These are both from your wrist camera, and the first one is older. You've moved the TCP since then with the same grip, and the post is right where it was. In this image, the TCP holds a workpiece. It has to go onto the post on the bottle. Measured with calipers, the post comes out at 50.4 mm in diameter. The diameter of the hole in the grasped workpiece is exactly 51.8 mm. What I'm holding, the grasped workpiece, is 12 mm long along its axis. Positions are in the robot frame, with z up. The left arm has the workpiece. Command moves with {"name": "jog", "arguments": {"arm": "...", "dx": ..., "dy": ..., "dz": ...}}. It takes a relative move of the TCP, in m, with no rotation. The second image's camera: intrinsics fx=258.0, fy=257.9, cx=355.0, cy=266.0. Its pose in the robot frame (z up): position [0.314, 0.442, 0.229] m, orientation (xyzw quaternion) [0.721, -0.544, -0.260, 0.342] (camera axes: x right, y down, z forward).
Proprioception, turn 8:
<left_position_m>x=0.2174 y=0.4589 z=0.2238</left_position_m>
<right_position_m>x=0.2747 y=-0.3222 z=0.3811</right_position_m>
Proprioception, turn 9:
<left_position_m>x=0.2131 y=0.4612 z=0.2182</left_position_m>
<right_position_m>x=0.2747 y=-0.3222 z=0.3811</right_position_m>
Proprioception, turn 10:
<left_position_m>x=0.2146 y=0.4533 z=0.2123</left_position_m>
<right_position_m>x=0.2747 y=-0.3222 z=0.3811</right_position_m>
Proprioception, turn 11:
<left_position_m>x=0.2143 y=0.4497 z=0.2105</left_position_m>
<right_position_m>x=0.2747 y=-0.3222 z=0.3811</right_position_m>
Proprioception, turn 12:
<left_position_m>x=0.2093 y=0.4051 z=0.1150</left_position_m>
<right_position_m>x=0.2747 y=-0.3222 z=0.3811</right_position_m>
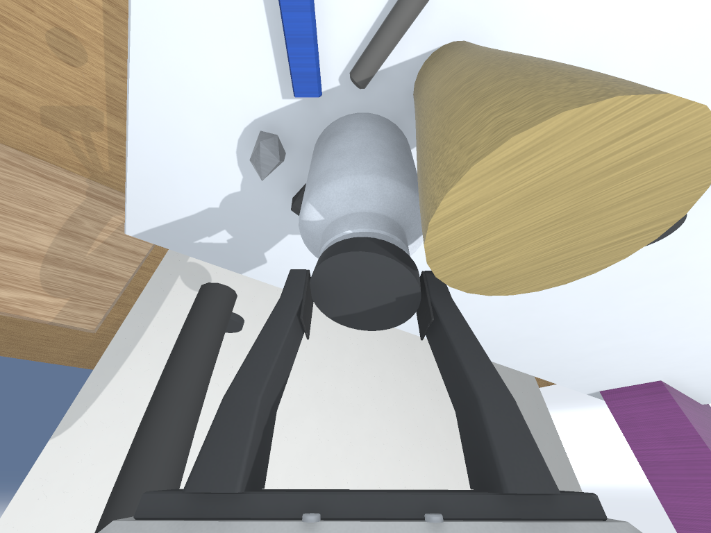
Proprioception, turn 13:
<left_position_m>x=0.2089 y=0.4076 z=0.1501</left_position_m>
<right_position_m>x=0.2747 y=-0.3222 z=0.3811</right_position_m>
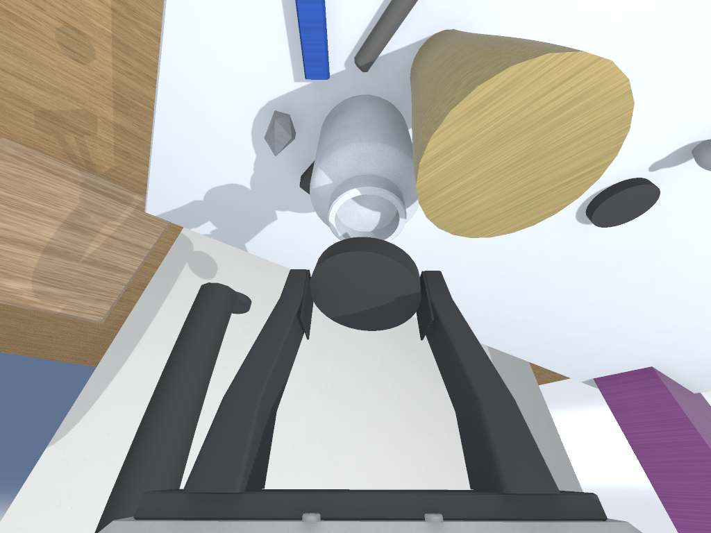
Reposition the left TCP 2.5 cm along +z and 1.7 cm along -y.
{"name": "jog", "arguments": {"arm": "left", "dx": 0.0000, "dy": -0.0170, "dz": 0.0250}}

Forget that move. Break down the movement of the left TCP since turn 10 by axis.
x=-0.0057 y=-0.0457 z=-0.0622

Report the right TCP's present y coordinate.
-0.3222 m
